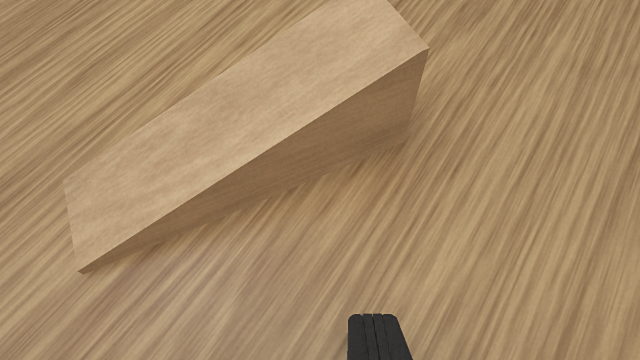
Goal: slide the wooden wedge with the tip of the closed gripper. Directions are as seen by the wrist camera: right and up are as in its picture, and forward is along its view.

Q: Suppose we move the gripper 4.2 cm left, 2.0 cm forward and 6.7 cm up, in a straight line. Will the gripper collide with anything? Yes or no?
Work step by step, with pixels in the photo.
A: Path of the gripper's tip: (371, 321) to (212, 54)
Height above the table: 1.0 cm to 2.7 cm
After 4.5 cm, a finger hits the wooden wedge at (259, 156).
Answer: Yes

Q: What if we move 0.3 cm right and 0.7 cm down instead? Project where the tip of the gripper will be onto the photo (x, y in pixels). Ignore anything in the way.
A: (386, 351)
